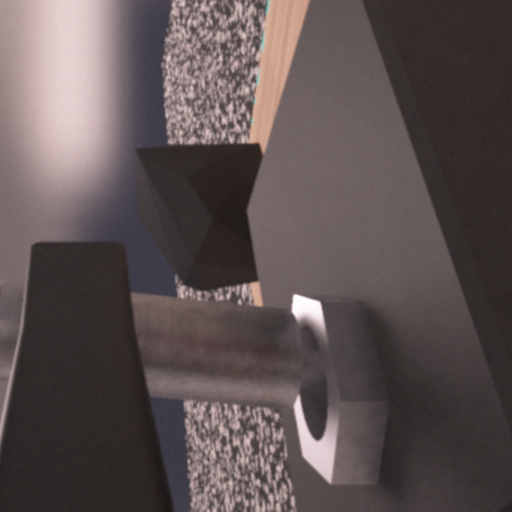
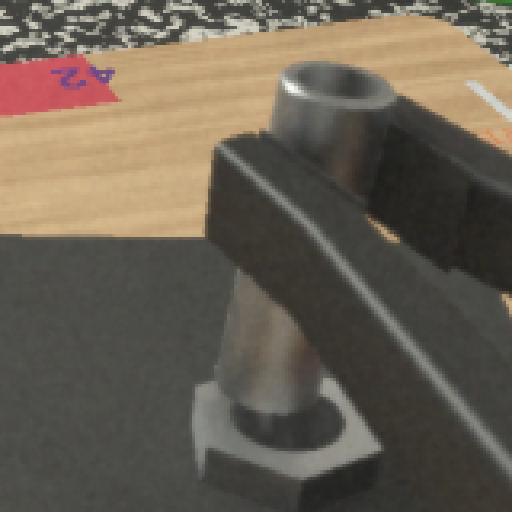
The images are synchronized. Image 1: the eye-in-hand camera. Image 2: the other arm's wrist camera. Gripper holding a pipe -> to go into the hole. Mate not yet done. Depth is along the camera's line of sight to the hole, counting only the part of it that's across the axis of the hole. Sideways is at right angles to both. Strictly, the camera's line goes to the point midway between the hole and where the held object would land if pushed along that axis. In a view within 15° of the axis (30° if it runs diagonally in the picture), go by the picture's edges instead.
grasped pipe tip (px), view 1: (287, 358)
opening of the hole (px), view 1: (311, 382)
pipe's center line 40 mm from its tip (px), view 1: (48, 333)
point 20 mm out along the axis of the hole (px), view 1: (186, 382)
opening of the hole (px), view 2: (287, 417)
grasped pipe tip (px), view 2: (266, 385)
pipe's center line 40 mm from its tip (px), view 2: (324, 142)
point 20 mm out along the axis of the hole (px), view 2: (305, 305)
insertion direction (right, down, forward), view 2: [0.00, 0.80, 0.60]
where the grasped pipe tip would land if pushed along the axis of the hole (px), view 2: (264, 397)
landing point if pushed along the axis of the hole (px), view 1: (301, 358)

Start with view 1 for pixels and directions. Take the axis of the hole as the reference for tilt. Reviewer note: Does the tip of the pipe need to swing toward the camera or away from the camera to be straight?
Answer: The tip needs to swing 3° toward the camera.

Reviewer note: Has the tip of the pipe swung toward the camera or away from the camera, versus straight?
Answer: The tip has swung 3° away from the camera.

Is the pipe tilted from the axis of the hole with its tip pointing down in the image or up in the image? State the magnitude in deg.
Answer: down, 5°

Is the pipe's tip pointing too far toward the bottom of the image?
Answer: Yes

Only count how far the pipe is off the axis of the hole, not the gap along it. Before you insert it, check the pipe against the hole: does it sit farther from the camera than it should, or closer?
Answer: Farther

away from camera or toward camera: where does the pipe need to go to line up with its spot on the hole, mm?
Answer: toward camera, 4 mm

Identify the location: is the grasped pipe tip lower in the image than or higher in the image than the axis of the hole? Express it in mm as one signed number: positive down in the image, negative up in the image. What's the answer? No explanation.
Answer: -4

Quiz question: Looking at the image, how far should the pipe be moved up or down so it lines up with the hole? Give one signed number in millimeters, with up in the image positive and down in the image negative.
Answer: -4 mm

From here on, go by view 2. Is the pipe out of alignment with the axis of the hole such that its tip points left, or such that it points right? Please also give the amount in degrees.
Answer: left, 4°

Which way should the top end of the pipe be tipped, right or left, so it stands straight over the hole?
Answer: It should be tipped left.
